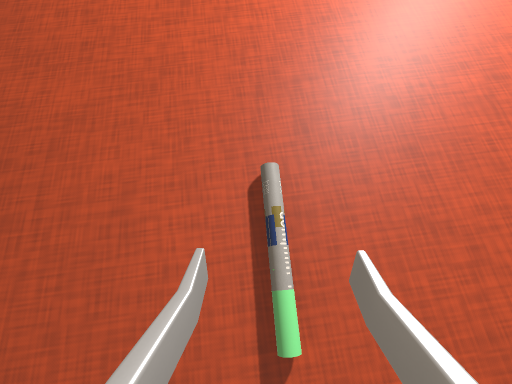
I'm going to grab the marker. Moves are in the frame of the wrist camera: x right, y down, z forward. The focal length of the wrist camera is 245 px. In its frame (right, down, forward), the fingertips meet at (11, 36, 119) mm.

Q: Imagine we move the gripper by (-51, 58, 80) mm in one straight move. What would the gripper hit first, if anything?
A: The marker
